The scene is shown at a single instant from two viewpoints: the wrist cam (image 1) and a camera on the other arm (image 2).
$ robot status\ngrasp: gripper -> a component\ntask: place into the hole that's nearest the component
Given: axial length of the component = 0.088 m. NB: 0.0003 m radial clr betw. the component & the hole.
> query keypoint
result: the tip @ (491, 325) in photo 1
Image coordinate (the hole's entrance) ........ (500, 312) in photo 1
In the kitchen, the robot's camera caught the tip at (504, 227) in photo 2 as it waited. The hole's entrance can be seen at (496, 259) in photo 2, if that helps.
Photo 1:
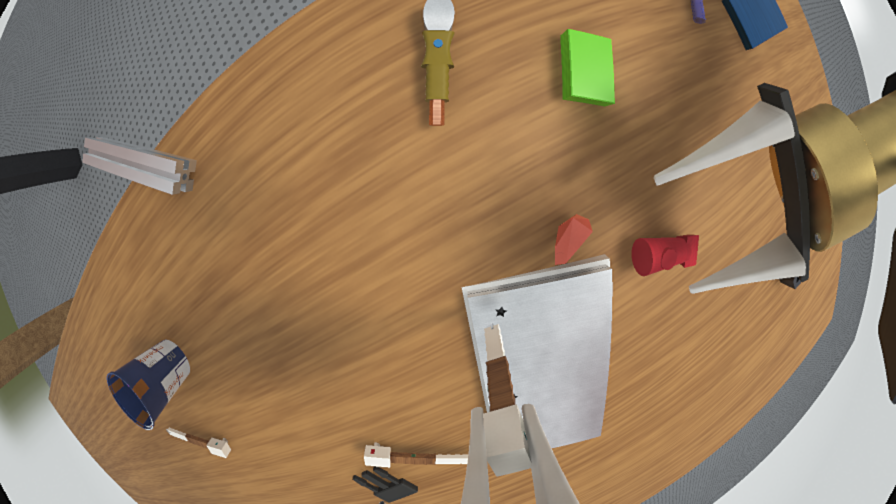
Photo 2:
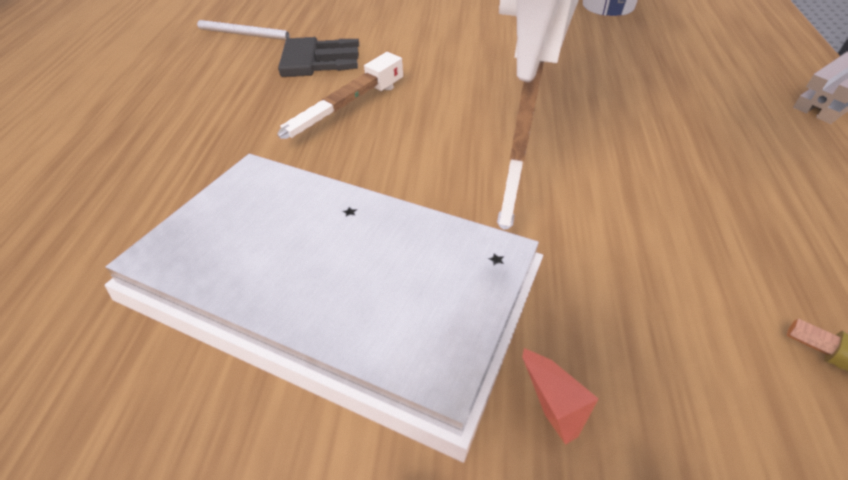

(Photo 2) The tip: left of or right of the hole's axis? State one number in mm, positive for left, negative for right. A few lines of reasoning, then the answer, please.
Tip at (504, 227), hole at (496, 259)
Gap along the axis ≈ 11.6 mm
Pushed straight in, it lands at (500, 248)
Its miss has a component of 2.1 px right
Scale that way ≈ 2.54 px/mm
Offset = 2.1 / 2.54 = 0.8 mm
=> -0.8

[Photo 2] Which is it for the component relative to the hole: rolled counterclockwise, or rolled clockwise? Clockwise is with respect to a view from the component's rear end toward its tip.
counterclockwise

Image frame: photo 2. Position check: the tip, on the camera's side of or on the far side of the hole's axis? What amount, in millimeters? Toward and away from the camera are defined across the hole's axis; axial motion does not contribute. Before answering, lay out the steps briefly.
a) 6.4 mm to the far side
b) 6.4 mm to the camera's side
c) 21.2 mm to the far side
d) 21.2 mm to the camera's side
Photo 2: tip at (504, 227), hole at (496, 259)
Photo 1: tip at (491, 325), hole at (500, 312)
Let g be the gap along the axis, d the offset away from photo 2's camera, and s the offset to the right in photo 2
s ≈ 0.8 mm
In photo 2 it looks 12.6 mm out along the axis: 0.7 g + 0.72 d = 12.6
In photo 1 it looks -6.4 mm across the axis (right is positive): -0.99 d - 0.13 s = -6.4
Solving: g = 11.5 mm, d = 6.4 mm
=> a
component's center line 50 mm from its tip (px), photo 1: (500, 386)
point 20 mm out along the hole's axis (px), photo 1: (505, 330)
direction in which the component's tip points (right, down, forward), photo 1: [0.05, -0.27, 0.96]
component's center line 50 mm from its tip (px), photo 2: (526, 110)
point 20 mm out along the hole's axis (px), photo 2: (502, 221)
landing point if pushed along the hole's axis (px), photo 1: (489, 314)
